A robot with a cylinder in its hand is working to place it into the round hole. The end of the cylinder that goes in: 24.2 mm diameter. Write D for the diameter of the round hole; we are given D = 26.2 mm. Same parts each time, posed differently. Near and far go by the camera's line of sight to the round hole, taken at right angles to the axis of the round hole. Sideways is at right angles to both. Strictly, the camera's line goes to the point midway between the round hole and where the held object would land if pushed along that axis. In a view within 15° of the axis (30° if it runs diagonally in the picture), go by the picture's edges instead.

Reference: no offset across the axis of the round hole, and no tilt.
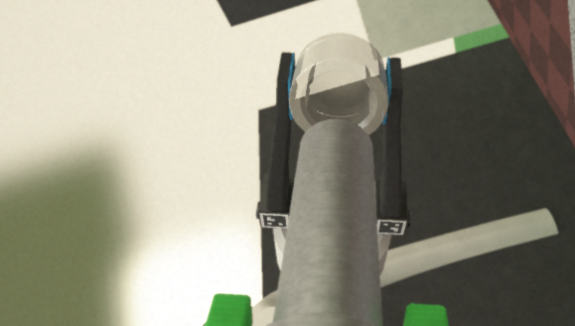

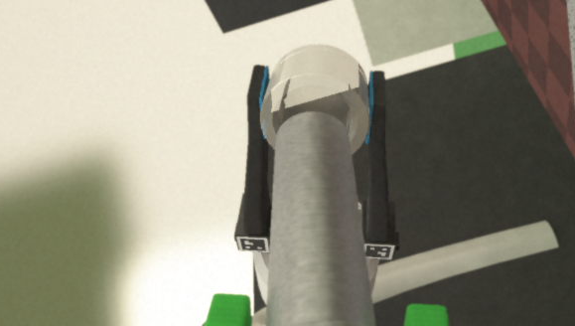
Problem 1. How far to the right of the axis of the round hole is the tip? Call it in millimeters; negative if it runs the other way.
0
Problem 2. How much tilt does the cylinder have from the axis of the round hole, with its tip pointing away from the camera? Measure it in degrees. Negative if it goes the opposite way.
-3
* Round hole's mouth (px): (314, 122)

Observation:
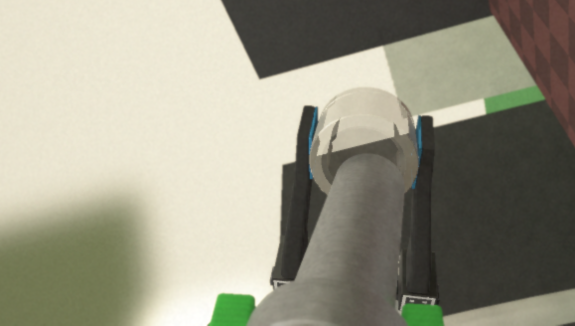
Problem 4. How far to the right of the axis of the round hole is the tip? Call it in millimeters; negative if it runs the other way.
3
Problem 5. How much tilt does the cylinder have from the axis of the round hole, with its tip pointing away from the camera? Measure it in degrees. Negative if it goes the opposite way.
7
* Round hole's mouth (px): (363, 163)

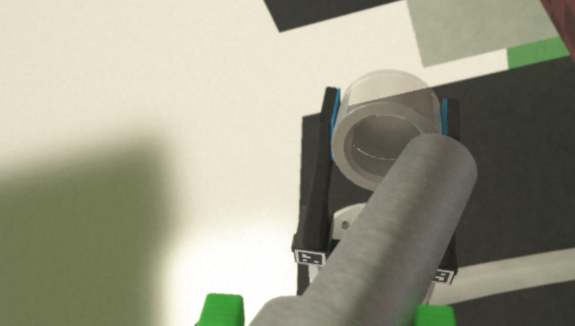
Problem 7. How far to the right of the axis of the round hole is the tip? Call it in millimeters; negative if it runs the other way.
18
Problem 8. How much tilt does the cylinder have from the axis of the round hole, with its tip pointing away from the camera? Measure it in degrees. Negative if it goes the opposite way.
2
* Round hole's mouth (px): (386, 150)

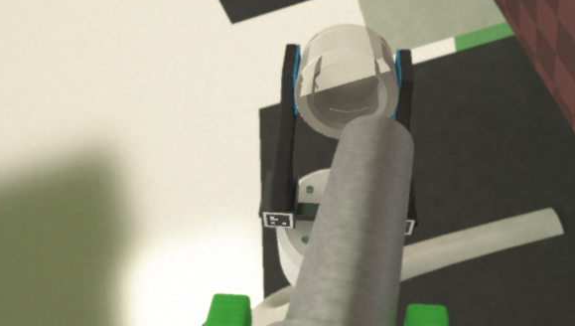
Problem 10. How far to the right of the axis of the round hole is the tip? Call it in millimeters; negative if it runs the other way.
10
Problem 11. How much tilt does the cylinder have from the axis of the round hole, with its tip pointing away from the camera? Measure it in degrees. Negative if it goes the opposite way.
-3
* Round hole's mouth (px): (346, 97)

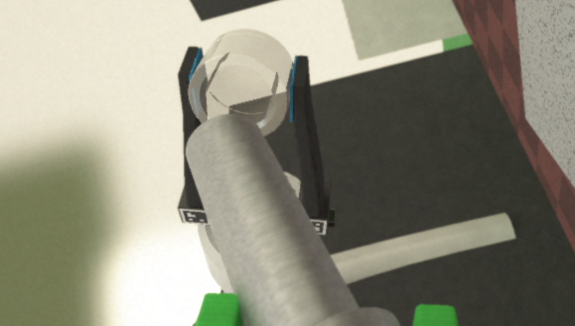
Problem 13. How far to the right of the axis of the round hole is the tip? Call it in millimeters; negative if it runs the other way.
0
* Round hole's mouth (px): (238, 99)

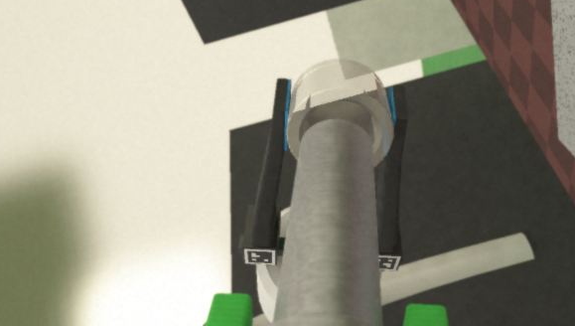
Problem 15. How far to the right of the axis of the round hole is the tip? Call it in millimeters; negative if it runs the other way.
-1
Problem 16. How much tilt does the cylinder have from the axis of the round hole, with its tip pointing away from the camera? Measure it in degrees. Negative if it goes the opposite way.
-2
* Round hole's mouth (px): (340, 135)
